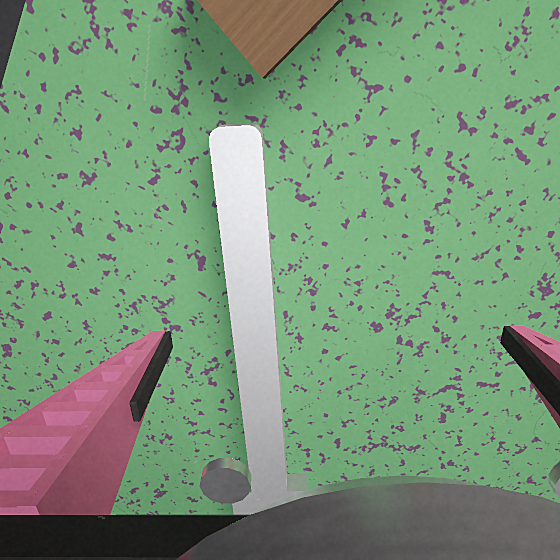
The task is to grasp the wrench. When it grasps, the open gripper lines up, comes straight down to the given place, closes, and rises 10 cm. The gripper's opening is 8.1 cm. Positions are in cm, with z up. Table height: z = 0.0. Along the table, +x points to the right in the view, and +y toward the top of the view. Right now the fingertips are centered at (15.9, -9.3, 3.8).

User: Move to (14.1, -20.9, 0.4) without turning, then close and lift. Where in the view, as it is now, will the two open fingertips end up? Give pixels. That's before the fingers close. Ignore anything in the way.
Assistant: (179, 522) and (366, 522)

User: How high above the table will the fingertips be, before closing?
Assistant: 0.4 cm

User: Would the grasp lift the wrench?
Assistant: Yes.
